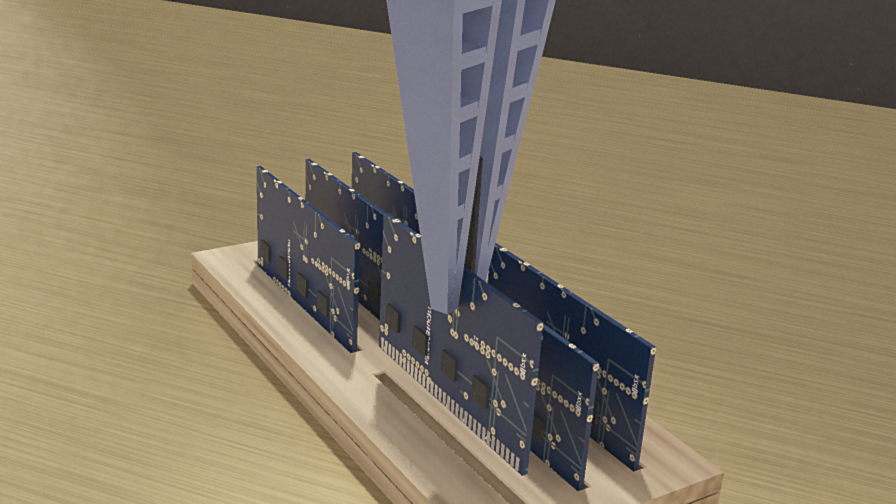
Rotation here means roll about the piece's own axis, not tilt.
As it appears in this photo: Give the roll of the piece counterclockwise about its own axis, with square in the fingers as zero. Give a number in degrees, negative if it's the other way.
-24
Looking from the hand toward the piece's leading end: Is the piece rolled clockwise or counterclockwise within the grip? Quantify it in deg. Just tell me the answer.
24 deg clockwise
